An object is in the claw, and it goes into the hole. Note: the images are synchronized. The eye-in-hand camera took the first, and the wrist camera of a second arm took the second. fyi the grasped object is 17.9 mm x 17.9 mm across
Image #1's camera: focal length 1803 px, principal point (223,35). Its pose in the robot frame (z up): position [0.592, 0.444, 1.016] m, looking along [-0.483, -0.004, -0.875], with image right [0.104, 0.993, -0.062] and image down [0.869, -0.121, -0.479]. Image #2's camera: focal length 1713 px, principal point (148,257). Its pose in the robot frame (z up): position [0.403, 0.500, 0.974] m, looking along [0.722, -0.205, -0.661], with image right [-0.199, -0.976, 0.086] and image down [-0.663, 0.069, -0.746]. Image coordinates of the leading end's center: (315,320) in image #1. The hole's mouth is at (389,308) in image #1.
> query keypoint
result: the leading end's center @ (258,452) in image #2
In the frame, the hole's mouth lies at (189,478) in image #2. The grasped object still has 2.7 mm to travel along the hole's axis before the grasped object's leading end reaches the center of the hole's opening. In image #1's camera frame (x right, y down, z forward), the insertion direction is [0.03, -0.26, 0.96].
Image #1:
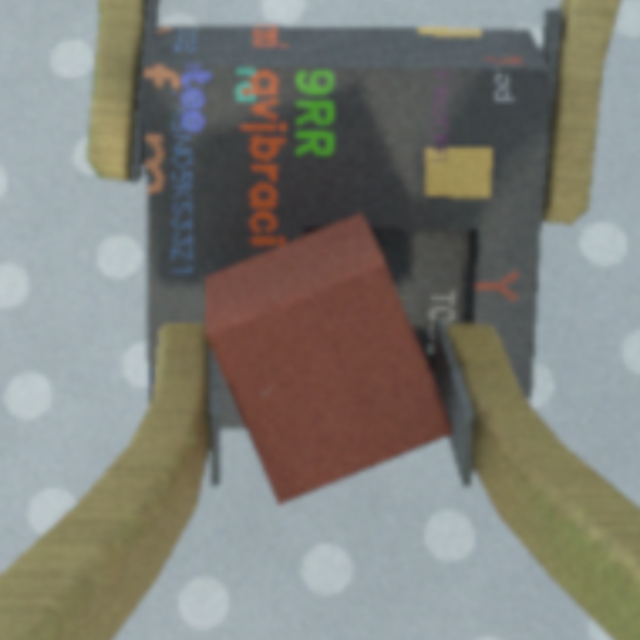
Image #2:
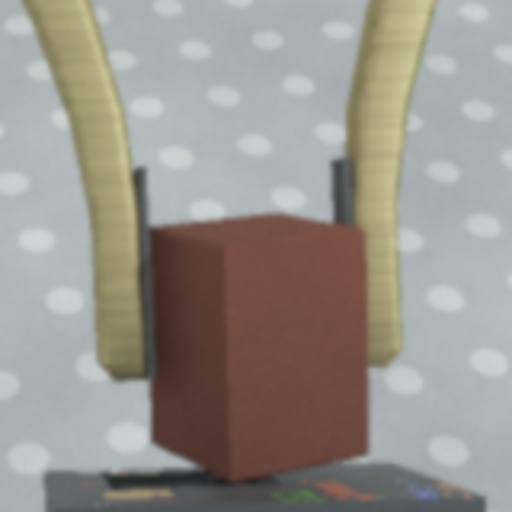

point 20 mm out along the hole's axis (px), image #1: (401,392)
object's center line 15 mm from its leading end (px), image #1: (324,355)
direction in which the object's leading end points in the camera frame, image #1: [0.00, -0.07, 1.00]
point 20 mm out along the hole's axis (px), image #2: (185,300)
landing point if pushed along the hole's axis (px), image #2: (259,476)
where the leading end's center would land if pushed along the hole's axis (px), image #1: (315,310)

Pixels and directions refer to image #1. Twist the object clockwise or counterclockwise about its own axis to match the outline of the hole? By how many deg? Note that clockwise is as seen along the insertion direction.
clockwise, 23°

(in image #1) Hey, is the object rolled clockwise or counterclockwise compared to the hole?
counterclockwise

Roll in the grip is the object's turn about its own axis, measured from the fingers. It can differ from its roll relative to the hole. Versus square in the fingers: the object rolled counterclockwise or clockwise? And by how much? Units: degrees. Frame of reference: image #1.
counterclockwise, 23°

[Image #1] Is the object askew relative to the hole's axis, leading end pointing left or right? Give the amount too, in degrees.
left, 3°

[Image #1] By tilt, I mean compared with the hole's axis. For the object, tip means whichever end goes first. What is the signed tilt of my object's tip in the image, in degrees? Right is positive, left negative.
-3°

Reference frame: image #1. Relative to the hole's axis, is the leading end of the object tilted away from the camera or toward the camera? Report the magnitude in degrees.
away, 11°

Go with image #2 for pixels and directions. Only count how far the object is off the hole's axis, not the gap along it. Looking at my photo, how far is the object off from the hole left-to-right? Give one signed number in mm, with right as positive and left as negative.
+8 mm

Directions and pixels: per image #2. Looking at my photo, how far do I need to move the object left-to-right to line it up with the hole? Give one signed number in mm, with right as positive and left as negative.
-8 mm
